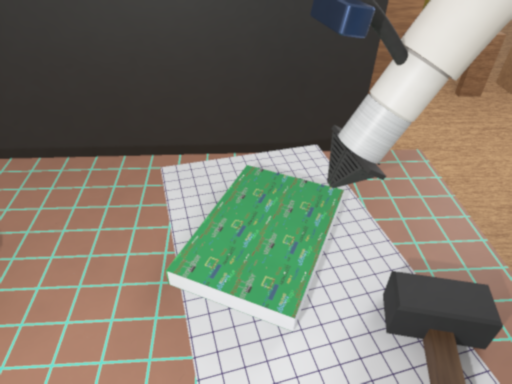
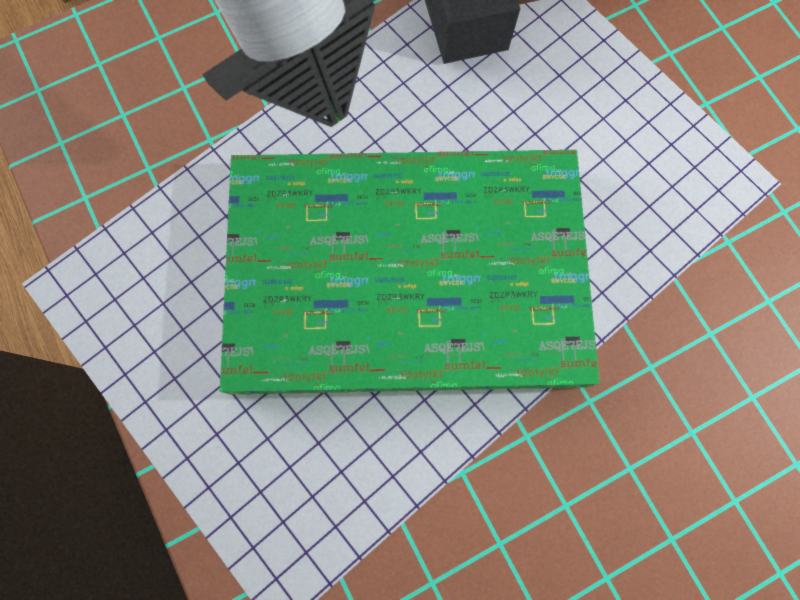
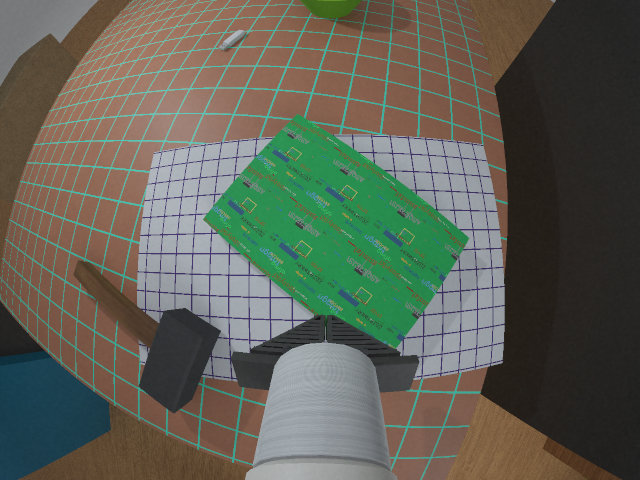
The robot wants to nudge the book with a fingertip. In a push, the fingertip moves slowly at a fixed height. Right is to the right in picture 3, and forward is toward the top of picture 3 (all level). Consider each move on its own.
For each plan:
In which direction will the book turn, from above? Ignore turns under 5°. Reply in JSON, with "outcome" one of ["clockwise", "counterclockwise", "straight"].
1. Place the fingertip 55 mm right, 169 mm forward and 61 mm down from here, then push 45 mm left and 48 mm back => {"outcome": "counterclockwise"}
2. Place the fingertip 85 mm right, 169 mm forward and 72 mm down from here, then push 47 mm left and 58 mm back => {"outcome": "straight"}
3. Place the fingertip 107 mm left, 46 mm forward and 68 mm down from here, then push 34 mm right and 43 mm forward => {"outcome": "clockwise"}
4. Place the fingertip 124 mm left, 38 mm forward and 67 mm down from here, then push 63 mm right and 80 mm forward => {"outcome": "clockwise"}
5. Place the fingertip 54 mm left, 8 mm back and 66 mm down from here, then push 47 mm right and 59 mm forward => {"outcome": "straight"}
